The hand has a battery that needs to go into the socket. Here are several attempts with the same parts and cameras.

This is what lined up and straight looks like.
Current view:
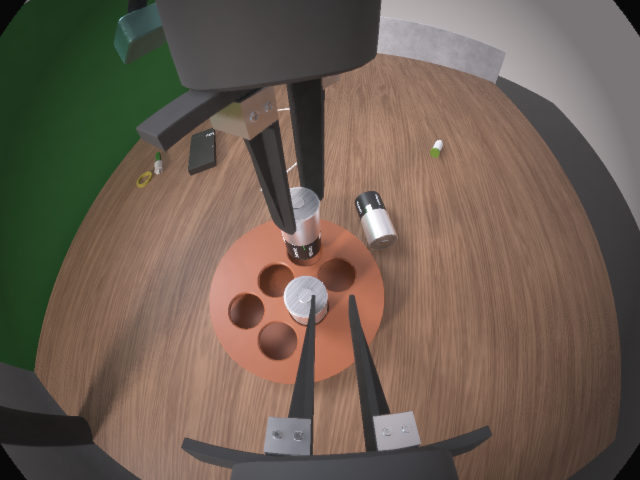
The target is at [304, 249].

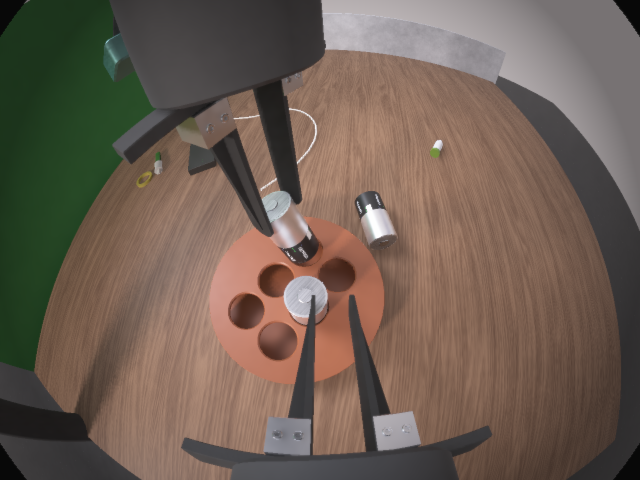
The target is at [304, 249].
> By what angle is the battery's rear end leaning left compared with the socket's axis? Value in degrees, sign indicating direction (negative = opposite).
17

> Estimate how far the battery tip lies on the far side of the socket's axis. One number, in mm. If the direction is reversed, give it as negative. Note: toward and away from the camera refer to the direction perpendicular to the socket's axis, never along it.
-3

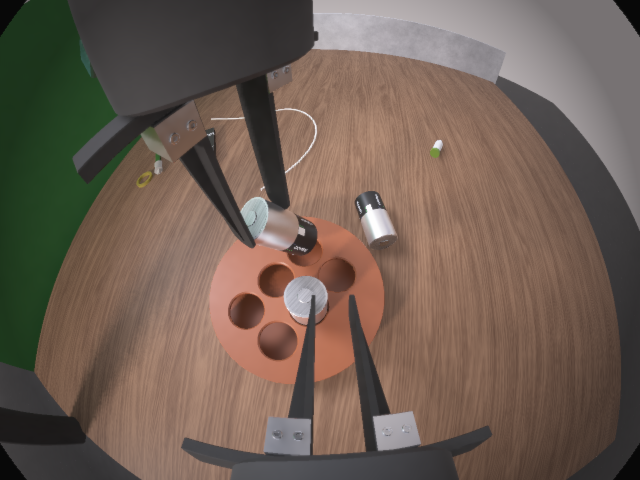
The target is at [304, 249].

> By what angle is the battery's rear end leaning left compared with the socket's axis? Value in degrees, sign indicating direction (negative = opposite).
33

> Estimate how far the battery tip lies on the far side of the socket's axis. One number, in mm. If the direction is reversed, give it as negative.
0

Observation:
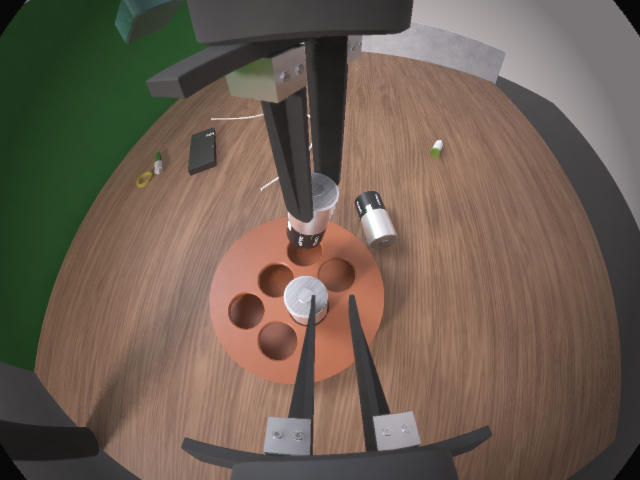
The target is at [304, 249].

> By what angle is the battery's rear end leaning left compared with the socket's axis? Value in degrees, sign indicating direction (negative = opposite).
-10

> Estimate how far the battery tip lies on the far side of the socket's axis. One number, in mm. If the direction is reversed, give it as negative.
3

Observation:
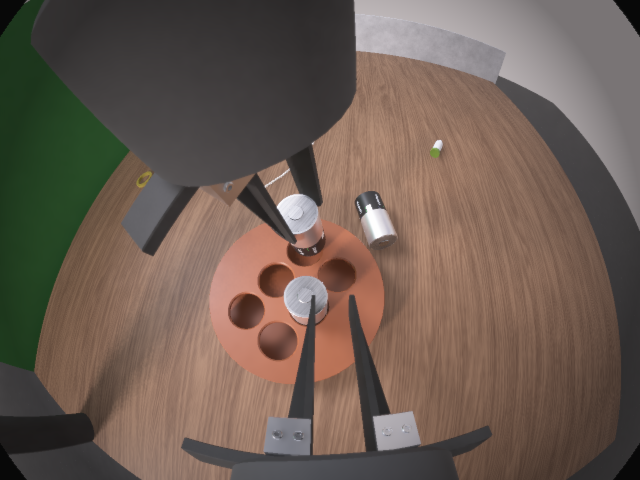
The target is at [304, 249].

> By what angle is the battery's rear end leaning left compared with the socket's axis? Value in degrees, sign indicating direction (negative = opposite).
7

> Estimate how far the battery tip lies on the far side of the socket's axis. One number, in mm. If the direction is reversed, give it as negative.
7

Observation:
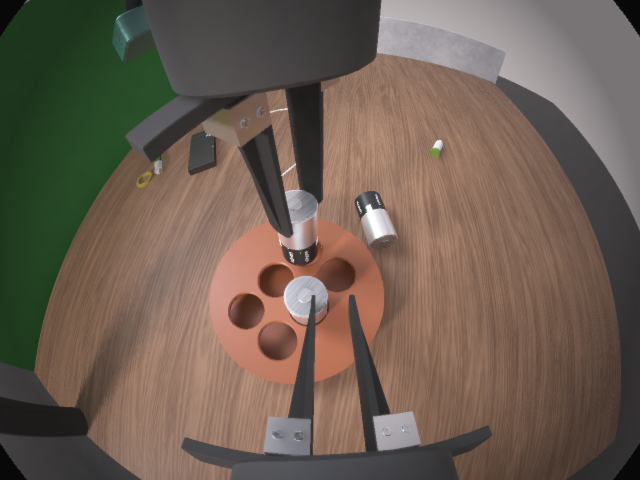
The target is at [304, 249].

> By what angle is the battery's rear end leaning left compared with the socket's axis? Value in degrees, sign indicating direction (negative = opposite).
-2

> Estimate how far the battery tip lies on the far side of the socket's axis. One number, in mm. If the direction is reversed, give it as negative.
-6

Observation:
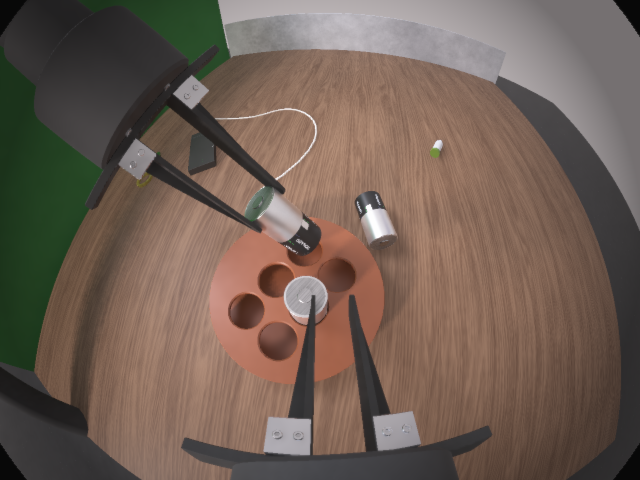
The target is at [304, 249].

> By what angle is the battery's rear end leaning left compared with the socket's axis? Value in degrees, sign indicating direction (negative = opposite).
32

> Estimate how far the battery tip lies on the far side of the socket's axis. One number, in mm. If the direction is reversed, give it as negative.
0

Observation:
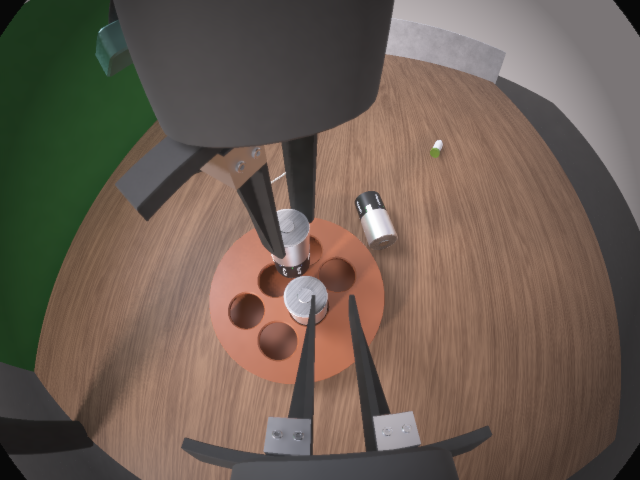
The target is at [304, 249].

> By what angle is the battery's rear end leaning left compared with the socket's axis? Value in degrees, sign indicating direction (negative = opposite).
-3

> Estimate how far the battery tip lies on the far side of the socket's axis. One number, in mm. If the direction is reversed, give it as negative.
-12
